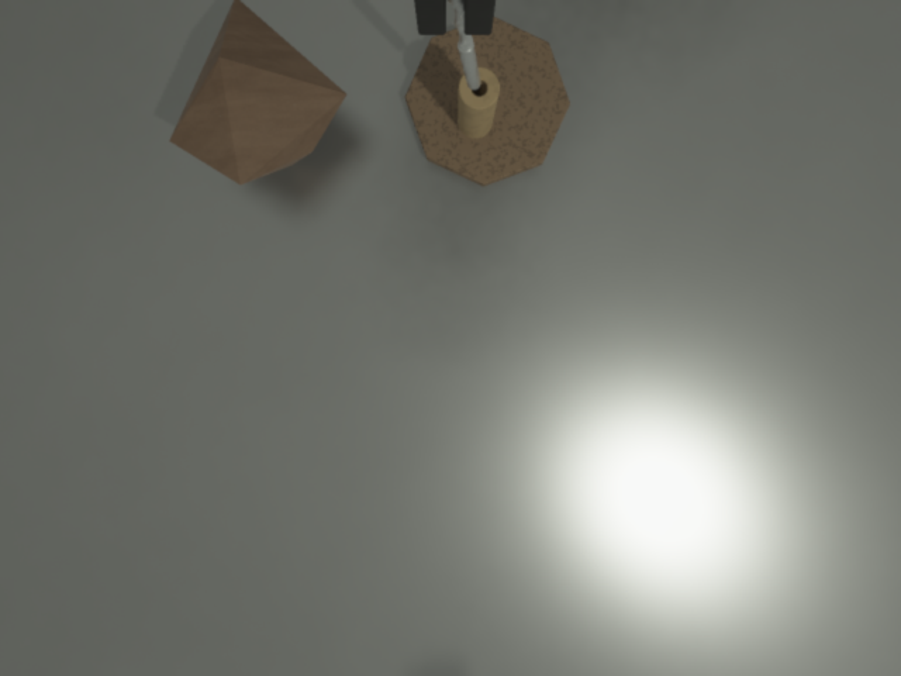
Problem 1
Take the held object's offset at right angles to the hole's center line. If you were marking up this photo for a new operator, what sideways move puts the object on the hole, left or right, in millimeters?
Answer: Right, 2 mm
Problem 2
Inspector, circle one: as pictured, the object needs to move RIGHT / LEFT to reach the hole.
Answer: Right
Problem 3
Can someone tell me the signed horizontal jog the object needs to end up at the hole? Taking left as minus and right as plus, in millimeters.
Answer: +2 mm
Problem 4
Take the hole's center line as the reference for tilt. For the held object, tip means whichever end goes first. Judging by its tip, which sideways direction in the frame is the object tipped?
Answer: Right
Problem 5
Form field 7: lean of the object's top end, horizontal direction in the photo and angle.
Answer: Left, 7°
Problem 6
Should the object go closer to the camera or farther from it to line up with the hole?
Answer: Farther
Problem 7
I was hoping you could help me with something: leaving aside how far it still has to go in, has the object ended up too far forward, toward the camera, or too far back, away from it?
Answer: forward
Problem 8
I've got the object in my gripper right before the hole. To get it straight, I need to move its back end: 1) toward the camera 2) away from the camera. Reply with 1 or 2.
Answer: 1
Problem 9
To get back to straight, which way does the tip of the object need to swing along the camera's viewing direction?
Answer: Away from the camera
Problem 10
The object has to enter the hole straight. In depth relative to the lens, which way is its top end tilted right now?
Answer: Away from the lens
